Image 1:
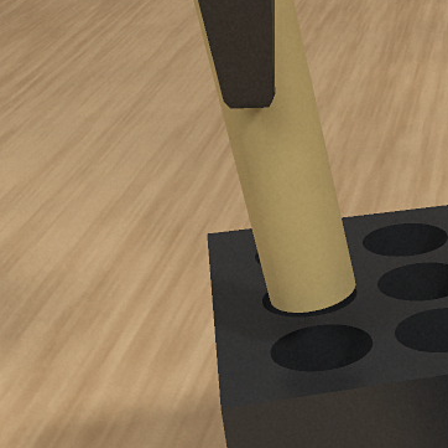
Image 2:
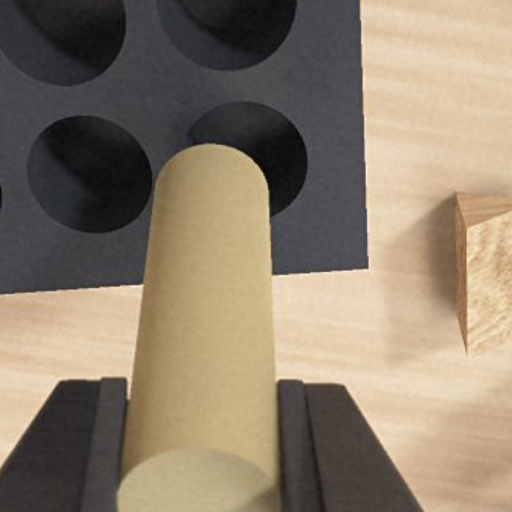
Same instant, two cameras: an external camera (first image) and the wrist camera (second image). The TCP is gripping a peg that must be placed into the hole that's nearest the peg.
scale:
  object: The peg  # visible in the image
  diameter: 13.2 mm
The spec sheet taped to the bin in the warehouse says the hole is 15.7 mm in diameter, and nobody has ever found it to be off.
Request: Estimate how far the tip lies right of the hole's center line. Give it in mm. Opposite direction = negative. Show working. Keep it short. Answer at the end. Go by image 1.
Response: Tip at (313, 291), hole at (321, 347)
Gap along the axis ≈ 8.1 mm
Pushed straight in, it lands at (318, 337)
Its miss has a component of 2.3 px left
Scale that way ≈ 6.55 px/mm
Offset = 2.3 / 6.55 = 0.4 mm
So: -0.4
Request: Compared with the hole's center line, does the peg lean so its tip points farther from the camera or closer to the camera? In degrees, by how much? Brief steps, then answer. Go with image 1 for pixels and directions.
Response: If it were straight, the peg would be seen about 66° from end-on
It's seen about 63° from end-on
Its tail end leans 66 - 63 = 3° closer to the camera, so its tip points farther from the camera
So: Farther, 3°
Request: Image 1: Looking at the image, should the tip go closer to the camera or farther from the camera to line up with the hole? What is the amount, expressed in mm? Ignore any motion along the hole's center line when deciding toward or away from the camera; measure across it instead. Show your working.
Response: Image 1: tip at (313, 291), hole at (321, 347)
Image 2: tip at (211, 195), hole at (243, 164)
Let g be the gap along the axis, d the offset away from image 1's camera, and s the offset to the right in image 1
s ≈ -0.4 mm
In image 1 it looks 8.8 mm out along the axis: 0.89 g + 0.45 d = 8.8
In image 2 it looks -3.4 mm across the axis (right is positive): -0.99 d - 0.15 s = -3.4
Solving: g = 8.1 mm, d = 3.5 mm
So: Closer, 3.5 mm
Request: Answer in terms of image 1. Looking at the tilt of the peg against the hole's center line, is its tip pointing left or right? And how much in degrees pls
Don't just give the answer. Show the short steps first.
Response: Tip at (313, 291)
20 mm back along its center line: (285, 172)
If it were straight, that would be at (298, 168)
The difference has a component of 14.2 px left
At about 6.93 px/mm, that's 14.2 / 6.93 = 2.0 mm
Its tail end leans asin(2.0 / 20) = 6° that way, so its tip points right
So: Right, 6°
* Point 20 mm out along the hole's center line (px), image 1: (308, 227)
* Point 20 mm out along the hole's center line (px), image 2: (236, 240)
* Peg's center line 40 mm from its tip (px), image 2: (201, 437)
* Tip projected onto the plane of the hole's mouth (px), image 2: (215, 167)
